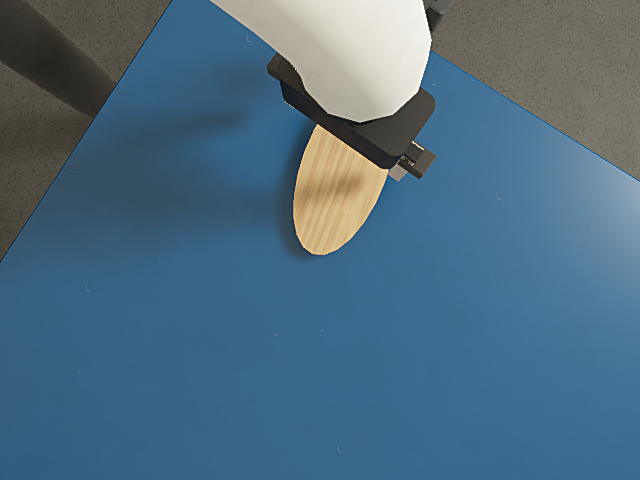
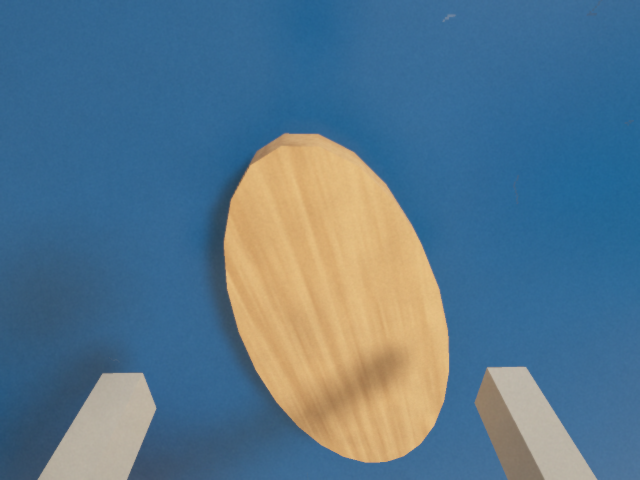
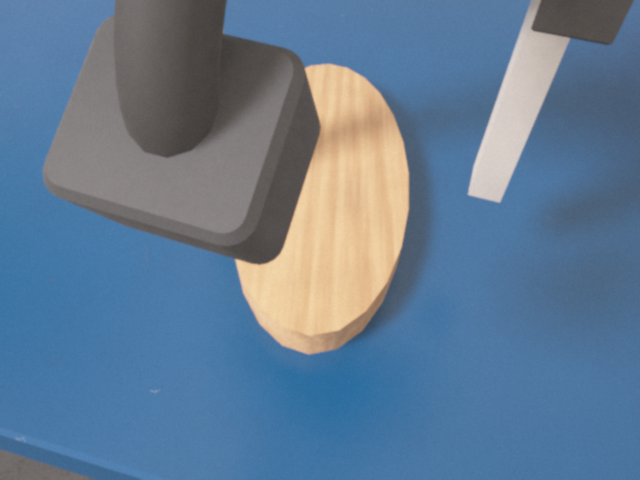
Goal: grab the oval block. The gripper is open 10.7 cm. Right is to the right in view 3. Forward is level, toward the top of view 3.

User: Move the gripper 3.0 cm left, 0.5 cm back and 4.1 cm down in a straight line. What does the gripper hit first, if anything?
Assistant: The oval block
